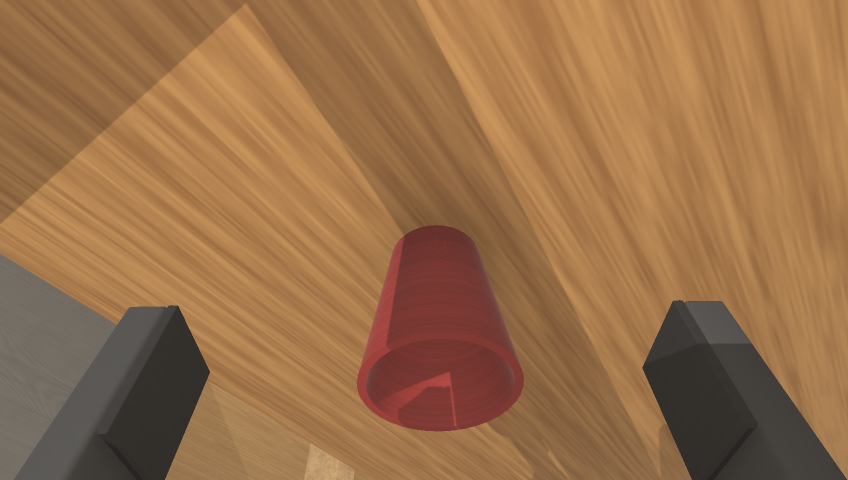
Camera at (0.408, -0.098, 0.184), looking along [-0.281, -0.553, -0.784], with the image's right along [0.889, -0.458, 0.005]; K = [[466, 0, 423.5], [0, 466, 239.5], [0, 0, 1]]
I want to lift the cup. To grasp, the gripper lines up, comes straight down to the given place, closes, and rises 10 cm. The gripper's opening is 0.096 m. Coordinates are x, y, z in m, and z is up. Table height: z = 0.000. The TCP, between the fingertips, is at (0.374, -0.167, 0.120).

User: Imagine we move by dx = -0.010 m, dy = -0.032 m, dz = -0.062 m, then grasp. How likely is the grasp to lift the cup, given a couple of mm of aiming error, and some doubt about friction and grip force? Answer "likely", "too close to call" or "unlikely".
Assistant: unlikely

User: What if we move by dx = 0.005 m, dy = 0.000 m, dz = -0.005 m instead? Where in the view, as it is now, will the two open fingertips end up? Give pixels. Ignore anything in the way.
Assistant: (223, 315) and (672, 310)

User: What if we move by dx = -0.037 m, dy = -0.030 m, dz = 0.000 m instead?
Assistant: (174, 446) and (534, 442)

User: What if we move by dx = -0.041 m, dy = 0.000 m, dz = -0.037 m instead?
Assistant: (139, 283) and (463, 280)
